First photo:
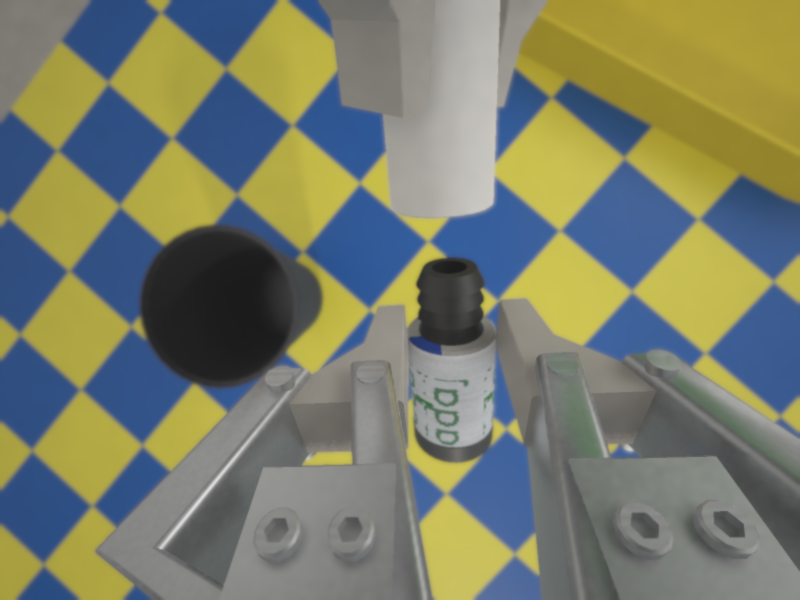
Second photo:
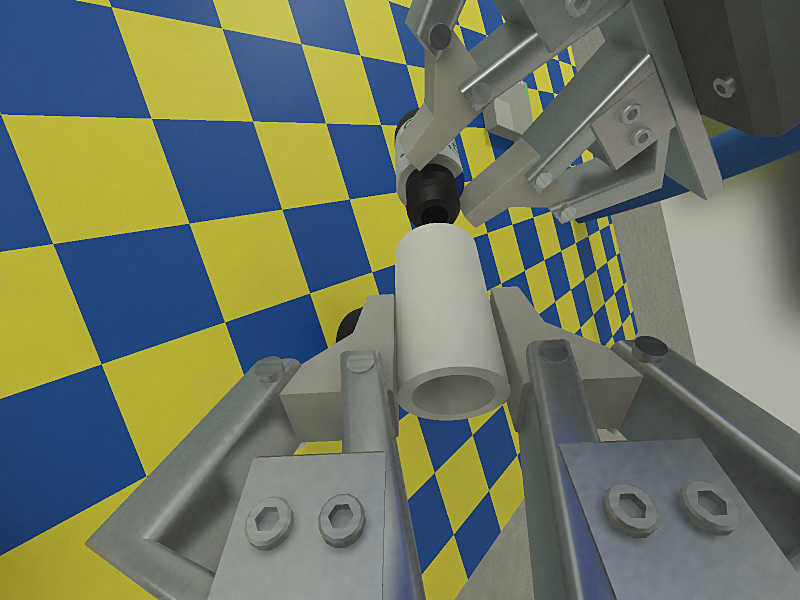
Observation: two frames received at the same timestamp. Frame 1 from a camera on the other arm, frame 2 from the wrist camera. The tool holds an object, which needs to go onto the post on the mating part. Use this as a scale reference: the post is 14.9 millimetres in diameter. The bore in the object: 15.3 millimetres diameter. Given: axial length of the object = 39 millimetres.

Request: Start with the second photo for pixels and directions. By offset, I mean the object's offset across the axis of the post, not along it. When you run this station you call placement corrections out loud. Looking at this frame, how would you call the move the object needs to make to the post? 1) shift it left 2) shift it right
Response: 2
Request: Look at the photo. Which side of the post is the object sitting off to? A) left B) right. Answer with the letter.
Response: A
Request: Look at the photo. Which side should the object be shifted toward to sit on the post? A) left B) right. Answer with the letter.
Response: B
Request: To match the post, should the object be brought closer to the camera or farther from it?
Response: Closer
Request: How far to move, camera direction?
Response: 2.2 mm toward the camera.
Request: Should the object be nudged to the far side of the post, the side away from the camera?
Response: No
